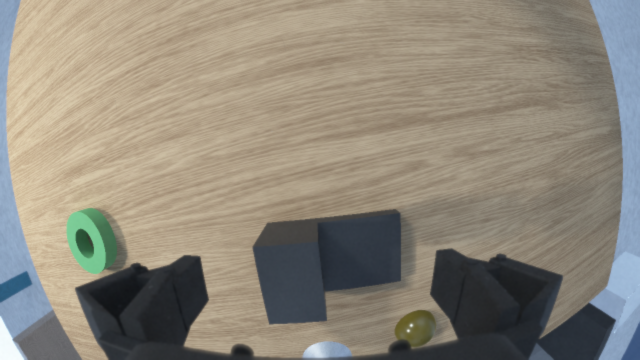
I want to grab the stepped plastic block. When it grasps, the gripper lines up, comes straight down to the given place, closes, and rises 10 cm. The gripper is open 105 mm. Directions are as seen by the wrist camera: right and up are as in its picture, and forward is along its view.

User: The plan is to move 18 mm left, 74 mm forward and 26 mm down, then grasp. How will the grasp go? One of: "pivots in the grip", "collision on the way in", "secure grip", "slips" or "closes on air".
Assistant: secure grip

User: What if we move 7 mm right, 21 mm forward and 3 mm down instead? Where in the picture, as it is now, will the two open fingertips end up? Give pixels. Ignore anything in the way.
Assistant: [232, 271] and [428, 264]

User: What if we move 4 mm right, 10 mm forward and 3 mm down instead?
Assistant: [220, 278] and [432, 271]
